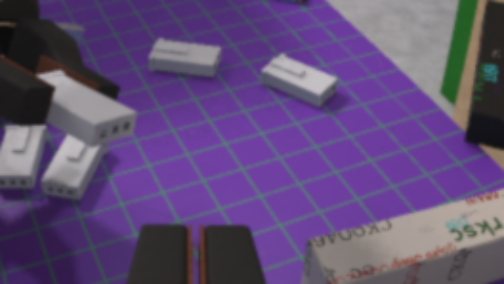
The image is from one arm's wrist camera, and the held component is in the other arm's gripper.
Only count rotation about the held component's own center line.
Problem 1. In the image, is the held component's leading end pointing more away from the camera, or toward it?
toward
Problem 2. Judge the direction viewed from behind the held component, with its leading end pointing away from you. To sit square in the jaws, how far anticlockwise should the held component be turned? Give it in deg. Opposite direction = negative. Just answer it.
10
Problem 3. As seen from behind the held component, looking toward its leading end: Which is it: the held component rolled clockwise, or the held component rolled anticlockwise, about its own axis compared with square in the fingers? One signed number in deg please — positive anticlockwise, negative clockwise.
-10
